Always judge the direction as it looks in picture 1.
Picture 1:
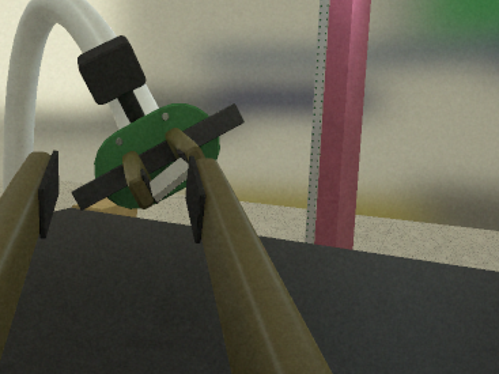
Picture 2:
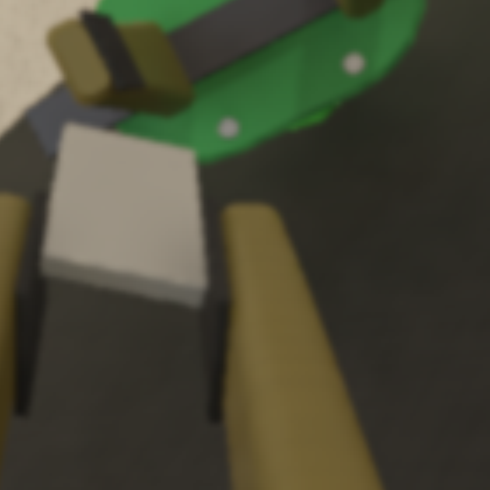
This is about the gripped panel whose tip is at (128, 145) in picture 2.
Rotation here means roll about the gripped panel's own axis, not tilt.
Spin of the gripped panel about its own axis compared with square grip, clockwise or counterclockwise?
counterclockwise
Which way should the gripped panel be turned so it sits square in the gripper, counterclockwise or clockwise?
clockwise
